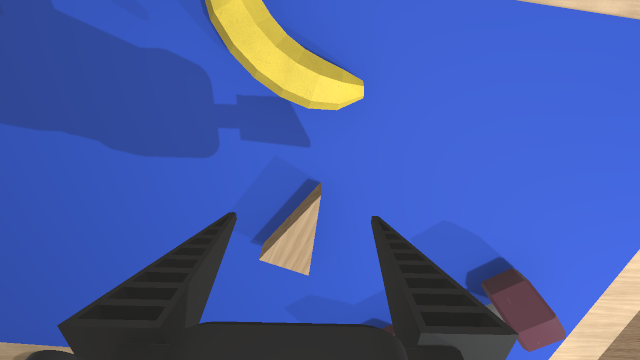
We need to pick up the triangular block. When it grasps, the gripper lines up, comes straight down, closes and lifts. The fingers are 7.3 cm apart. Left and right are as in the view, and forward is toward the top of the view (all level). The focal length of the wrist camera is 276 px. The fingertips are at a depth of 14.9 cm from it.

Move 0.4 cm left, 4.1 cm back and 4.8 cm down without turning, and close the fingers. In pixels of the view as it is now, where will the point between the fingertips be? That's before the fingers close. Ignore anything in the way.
(303, 227)

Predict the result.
A finger catches its edge, and pushes it aside.
